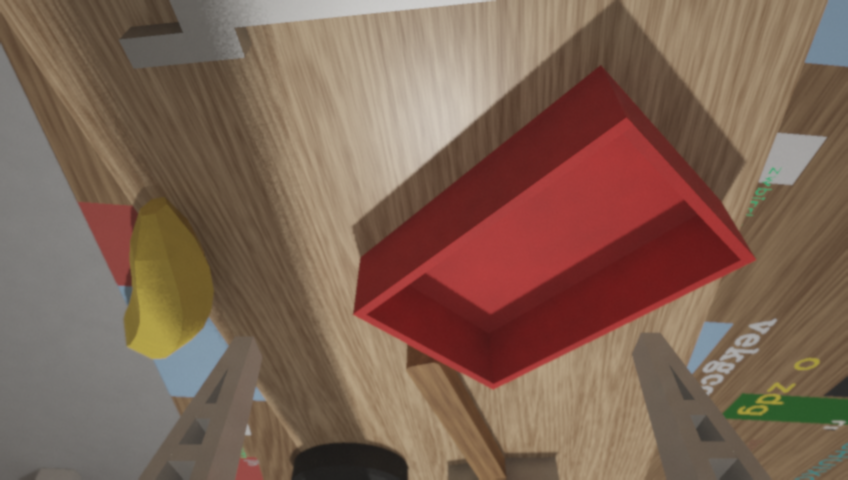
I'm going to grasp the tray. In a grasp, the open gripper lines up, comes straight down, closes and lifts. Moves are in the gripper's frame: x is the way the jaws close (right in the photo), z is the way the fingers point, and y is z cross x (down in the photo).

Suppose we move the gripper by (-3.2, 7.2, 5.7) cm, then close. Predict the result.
The fingers miss it, and close on air.
